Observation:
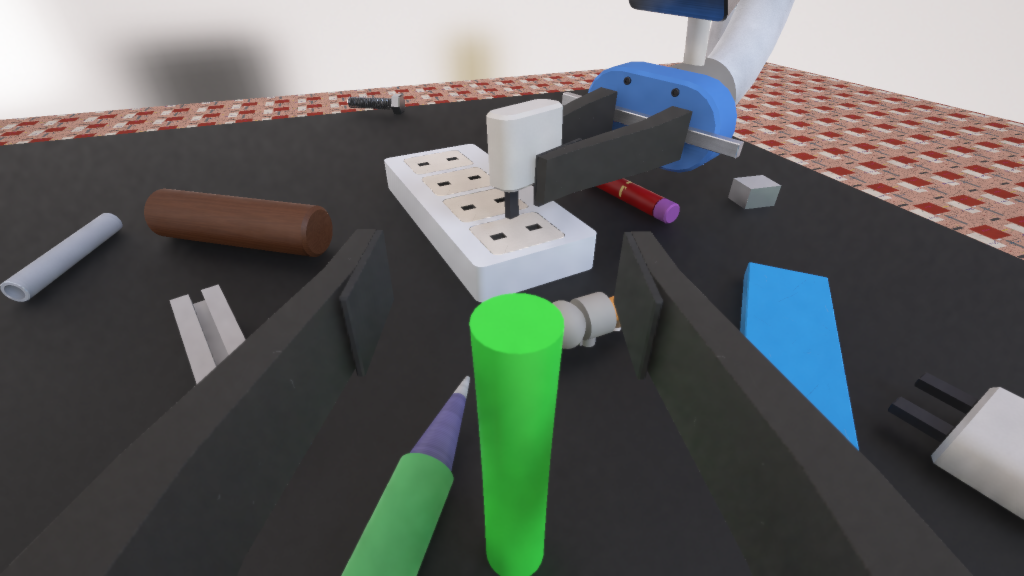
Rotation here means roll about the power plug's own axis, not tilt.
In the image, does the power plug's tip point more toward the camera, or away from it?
Away
